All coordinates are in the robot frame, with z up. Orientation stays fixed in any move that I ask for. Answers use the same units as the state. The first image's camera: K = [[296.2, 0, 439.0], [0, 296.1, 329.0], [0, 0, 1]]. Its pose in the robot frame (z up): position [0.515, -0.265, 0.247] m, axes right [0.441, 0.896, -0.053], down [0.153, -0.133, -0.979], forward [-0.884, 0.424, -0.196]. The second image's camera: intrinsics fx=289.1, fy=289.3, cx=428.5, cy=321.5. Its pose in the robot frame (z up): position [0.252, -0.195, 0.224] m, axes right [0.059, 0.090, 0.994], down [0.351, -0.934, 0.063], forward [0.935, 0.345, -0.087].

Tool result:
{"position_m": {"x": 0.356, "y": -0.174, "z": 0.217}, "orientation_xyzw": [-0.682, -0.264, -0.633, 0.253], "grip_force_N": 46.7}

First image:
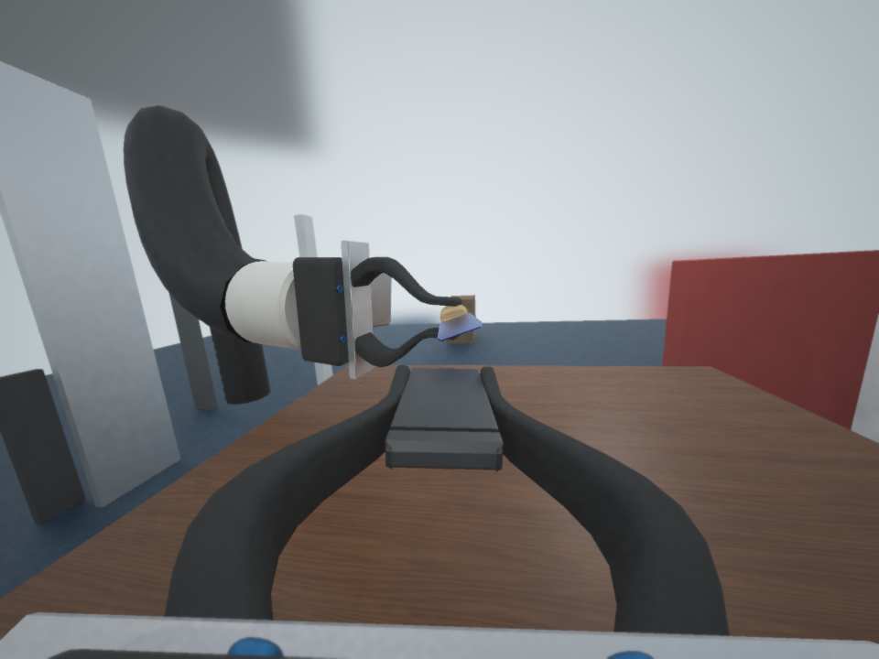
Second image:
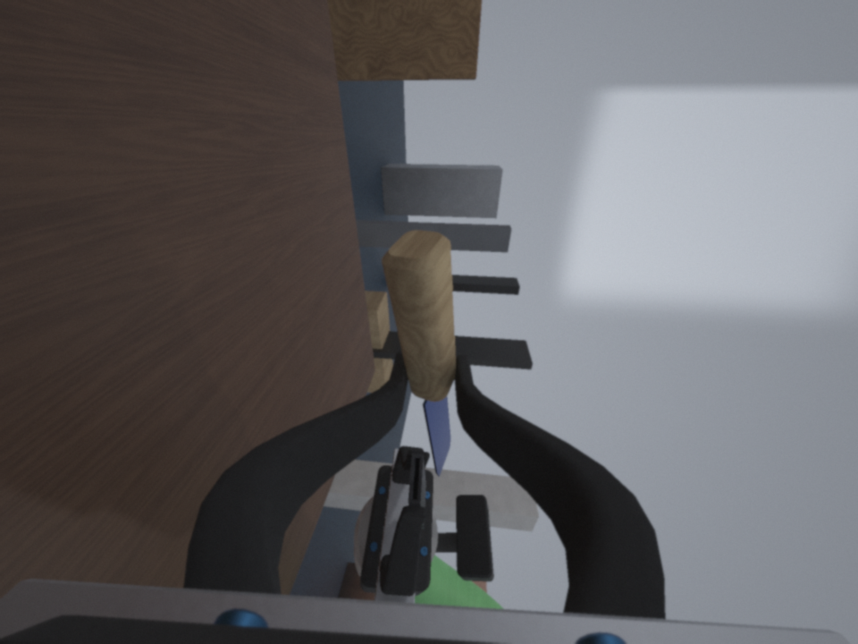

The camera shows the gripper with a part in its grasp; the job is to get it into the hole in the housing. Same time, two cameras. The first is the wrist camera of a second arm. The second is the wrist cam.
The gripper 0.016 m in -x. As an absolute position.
{"x": 0.340, "y": -0.174, "z": 0.217}
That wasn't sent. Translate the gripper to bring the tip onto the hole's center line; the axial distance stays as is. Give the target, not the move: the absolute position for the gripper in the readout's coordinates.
{"x": 0.353, "y": -0.180, "z": 0.203}
